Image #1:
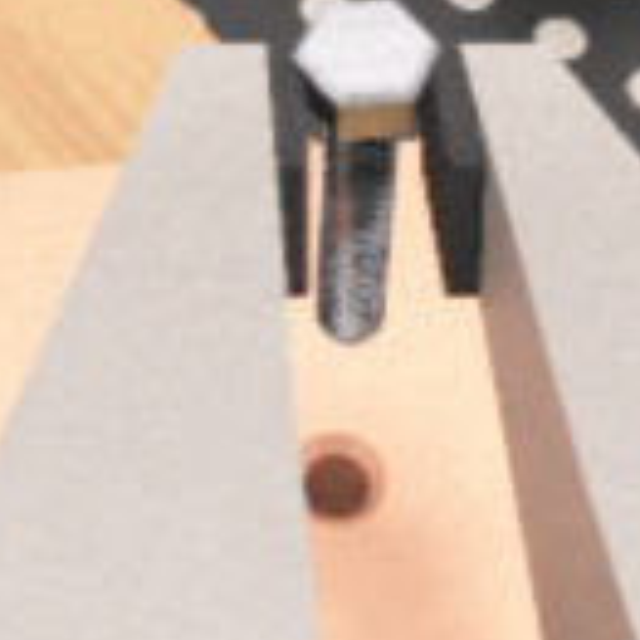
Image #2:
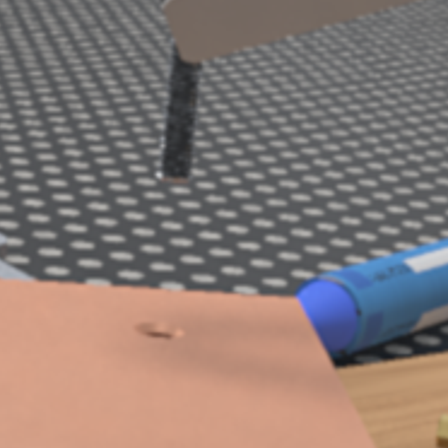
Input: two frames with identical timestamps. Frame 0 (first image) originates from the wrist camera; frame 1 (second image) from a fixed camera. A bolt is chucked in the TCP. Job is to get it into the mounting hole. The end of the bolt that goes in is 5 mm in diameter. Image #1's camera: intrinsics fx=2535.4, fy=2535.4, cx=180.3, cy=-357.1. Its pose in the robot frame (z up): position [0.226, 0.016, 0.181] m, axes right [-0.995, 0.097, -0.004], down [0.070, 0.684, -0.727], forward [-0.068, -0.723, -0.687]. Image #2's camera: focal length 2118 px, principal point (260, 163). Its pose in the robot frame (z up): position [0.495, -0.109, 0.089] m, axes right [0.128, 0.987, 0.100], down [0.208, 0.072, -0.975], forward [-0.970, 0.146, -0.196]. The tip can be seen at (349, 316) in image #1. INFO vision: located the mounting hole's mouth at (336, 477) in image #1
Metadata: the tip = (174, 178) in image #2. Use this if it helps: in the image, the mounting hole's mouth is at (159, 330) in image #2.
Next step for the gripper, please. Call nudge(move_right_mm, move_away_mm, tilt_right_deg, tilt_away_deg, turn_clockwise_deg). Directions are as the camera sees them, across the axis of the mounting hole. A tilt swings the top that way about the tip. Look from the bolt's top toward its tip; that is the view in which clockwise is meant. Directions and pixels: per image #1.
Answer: nudge(0.0, 0.0, 0, 0, 0)
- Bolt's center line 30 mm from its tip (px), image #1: (367, 47)
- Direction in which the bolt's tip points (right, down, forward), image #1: [0.01, 0.72, 0.69]
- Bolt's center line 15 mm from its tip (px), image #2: (184, 72)
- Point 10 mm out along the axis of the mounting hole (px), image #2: (166, 261)
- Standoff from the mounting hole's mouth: 22.1 mm
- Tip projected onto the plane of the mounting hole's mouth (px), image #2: (159, 329)
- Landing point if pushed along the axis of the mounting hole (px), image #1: (336, 477)
